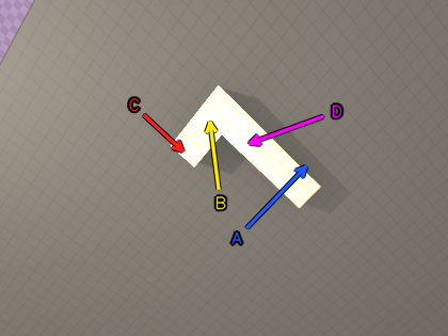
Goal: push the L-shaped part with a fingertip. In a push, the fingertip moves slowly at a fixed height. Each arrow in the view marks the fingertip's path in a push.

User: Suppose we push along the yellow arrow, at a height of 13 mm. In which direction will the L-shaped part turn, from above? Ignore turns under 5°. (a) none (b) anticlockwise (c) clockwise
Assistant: c
